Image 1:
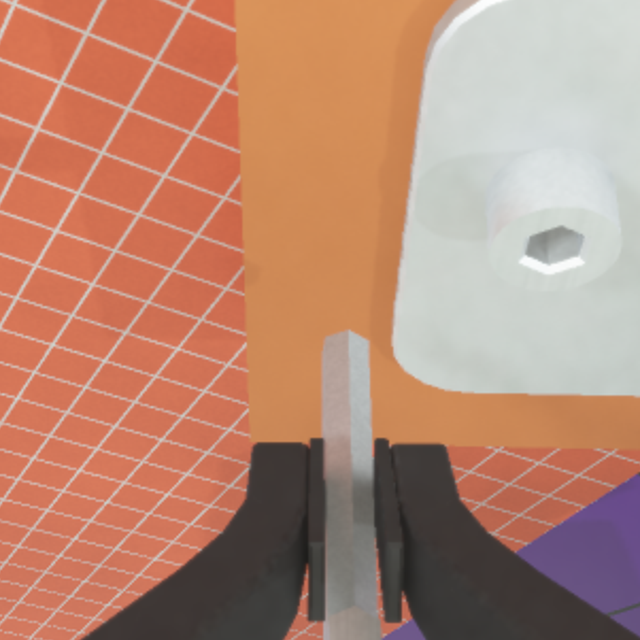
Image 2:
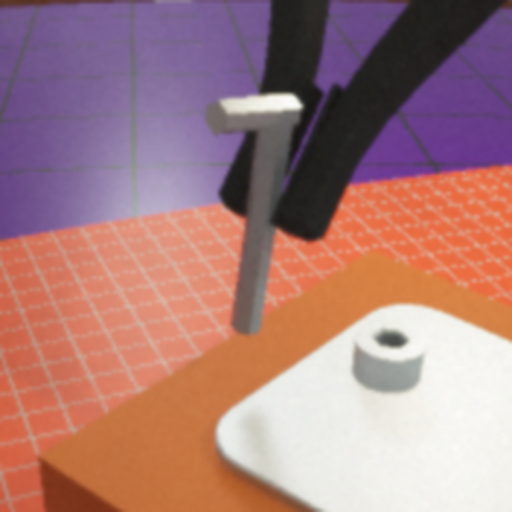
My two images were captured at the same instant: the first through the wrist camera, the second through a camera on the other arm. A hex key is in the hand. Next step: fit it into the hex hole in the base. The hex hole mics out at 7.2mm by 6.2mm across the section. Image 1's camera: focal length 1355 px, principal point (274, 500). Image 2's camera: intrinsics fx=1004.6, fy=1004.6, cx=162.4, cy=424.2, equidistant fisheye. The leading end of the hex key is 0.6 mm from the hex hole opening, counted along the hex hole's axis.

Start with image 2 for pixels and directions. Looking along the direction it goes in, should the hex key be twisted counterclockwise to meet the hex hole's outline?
Yes.

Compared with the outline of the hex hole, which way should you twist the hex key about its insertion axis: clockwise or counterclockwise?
Twist it counterclockwise.

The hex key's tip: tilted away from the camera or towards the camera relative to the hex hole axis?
Towards

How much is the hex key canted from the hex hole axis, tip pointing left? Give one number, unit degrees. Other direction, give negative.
6

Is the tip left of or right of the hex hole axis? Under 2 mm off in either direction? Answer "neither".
Left

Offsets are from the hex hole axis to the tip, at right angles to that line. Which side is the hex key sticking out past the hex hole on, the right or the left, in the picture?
left
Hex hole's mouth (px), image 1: (555, 250)
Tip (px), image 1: (345, 345)
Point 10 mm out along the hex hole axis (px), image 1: (561, 321)
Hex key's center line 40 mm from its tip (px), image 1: (350, 607)
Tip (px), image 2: (244, 329)
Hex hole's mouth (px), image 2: (391, 338)
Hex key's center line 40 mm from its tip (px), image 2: (273, 138)
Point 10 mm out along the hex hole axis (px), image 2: (396, 295)
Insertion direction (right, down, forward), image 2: [0.02, 0.79, 0.61]
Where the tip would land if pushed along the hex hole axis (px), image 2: (244, 332)
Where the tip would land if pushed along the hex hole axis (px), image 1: (345, 341)
